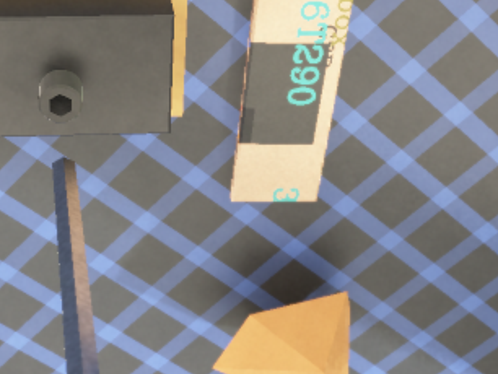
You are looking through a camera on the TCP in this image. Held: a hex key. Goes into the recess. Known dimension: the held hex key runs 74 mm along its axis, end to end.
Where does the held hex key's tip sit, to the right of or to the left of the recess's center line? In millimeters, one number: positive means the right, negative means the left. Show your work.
Tip at (63, 167), recess at (60, 105)
Gap along the axis ≈ 17.9 mm
Pushed straight in, it lands at (66, 98)
Its miss has a component of 5.4 px to the right
Scale that way ≈ 6.74 px/mm
Offset = 5.4 / 6.74 = 0.8 mm
=> 0.8
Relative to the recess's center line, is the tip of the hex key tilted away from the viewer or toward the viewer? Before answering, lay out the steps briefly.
If it were straight, the hex key would be seen about 35° from end-on
It's seen about 31° from end-on
Its tail end leans 35 - 31 = 4° toward the viewer, so its tip points away from the viewer
=> away
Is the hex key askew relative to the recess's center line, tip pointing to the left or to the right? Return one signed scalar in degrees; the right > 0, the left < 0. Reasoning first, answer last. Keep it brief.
Tip at (63, 167)
30 mm back along its center line: (77, 320)
If it were straight, that would be at (58, 338)
The difference has a component of 18.6 px to the right
At about 10.03 px/mm, that's 18.6 / 10.03 = 1.9 mm
Its tail end leans asin(1.9 / 30) = 4° that way, so its tip points to the left
=> -4
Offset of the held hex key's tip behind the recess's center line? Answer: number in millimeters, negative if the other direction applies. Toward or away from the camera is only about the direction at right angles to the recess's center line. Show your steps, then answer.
Tip at (63, 167), recess at (60, 105)
Gap along the axis ≈ 17.9 mm
Pushed straight in, it lands at (66, 98)
Its miss has a component of 7.5 px toward the viewer
Scale that way ≈ 5.77 px/mm
Offset = 7.5 / 5.77 = 1.3 mm
=> -1.3
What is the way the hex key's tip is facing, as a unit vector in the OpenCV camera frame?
[-0.12, -0.45, 0.88]
